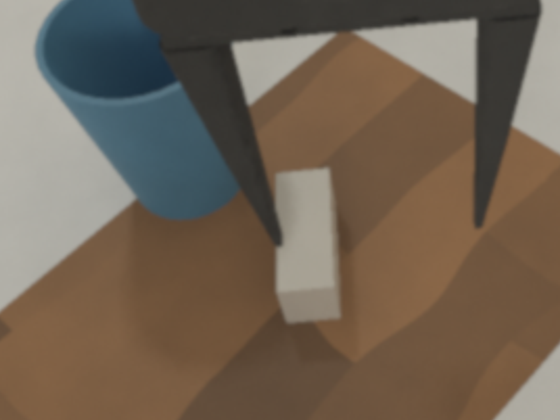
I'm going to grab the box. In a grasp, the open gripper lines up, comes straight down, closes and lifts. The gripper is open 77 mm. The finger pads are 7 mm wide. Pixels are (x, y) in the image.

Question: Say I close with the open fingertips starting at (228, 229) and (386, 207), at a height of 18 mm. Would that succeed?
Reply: Yes.
